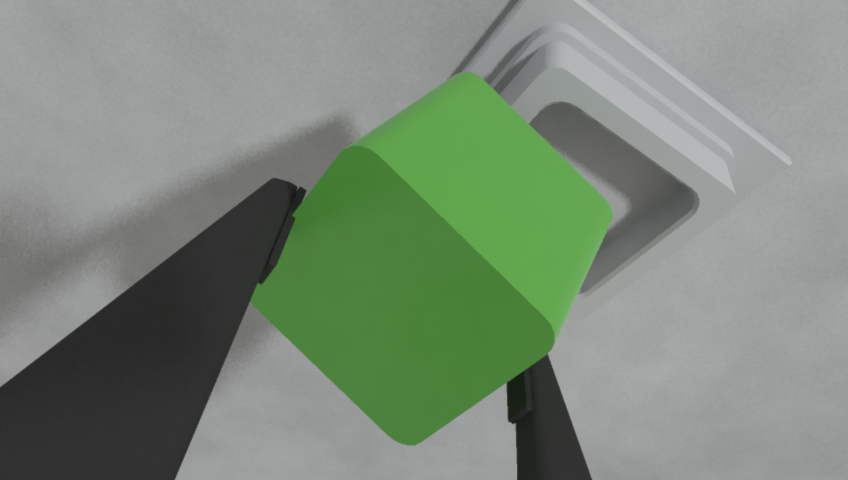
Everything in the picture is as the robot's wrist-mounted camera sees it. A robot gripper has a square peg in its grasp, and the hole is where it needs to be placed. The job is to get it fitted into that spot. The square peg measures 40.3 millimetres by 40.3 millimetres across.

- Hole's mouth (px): x=566, y=212
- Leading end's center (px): x=476, y=204
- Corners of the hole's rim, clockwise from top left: x=555, y=96, x=705, y=202, x=574, y=303, x=439, y=220
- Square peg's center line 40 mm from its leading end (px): x=385, y=308
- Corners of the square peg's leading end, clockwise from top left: x=465, y=61, x=622, y=216, x=486, y=324, x=353, y=195
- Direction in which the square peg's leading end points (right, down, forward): [0.41, -0.44, 0.80]
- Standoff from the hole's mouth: 14.5 mm
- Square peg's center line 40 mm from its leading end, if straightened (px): x=455, y=361
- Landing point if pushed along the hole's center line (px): x=482, y=163
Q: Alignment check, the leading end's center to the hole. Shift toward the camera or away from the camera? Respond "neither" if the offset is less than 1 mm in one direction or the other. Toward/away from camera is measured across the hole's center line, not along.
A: Away
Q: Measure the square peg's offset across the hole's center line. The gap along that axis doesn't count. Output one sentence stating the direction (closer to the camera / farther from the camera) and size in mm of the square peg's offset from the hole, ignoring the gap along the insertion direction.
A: The square peg is 12.2 mm closer to the camera.
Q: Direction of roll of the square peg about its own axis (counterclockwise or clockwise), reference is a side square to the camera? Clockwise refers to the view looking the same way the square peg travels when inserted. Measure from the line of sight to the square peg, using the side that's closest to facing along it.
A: Clockwise
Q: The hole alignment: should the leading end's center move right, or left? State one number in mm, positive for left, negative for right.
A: -18.7
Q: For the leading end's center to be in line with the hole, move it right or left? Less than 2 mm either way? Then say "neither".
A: Right
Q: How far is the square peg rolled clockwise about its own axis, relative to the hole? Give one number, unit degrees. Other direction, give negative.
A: +1
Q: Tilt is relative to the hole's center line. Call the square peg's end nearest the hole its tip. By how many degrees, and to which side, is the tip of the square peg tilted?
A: 16° to the right
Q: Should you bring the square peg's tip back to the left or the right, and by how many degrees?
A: The left, 16°
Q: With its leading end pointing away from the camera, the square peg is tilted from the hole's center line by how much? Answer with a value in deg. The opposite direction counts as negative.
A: +13
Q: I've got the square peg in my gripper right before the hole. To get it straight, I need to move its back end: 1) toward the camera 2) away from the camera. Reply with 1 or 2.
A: 2
